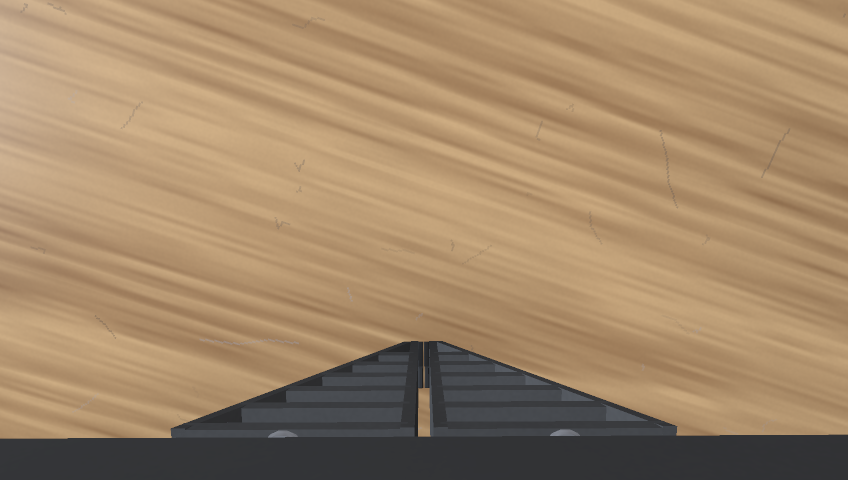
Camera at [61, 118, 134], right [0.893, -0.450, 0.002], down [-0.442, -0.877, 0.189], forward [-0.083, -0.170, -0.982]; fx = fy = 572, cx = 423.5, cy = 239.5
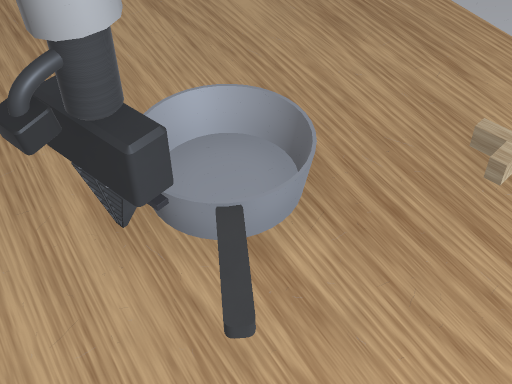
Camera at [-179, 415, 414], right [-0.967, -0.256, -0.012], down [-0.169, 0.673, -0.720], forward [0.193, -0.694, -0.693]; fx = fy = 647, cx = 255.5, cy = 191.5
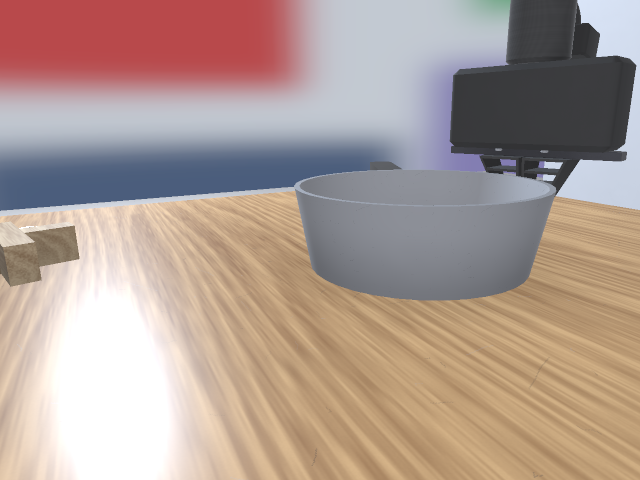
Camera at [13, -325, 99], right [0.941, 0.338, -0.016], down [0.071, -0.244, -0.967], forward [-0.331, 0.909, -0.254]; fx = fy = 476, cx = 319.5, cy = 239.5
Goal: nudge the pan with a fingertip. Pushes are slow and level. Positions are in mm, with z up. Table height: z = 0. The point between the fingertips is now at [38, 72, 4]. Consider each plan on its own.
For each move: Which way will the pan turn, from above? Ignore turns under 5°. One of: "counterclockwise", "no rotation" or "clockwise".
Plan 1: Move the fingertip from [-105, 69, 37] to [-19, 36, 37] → clockwise
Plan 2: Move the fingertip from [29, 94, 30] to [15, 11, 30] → clockwise
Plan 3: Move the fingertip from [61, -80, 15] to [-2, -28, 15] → no rotation
